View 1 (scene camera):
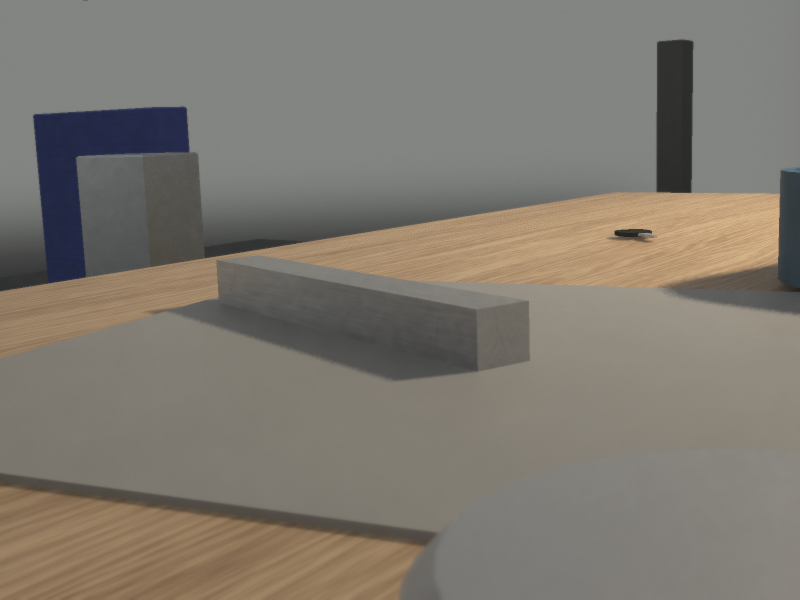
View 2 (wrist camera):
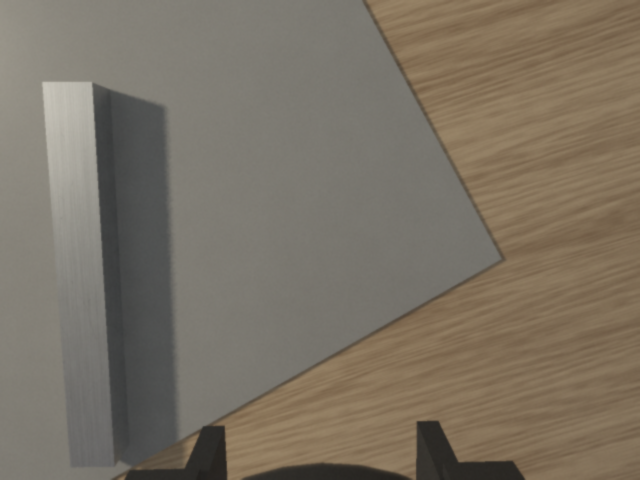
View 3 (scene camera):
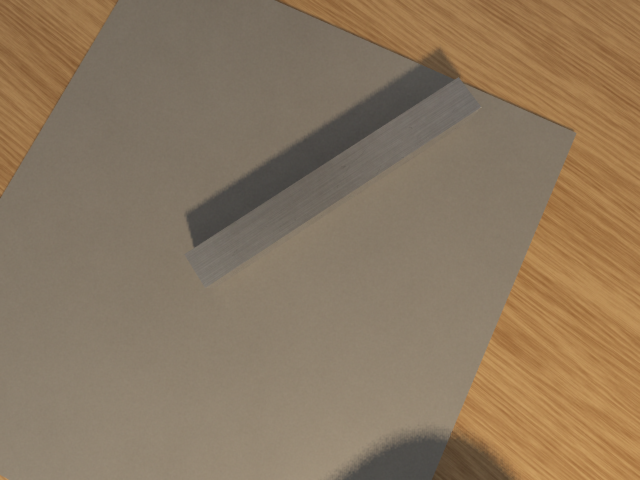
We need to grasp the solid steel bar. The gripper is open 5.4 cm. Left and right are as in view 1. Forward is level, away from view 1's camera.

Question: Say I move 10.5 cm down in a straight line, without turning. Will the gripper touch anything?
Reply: No
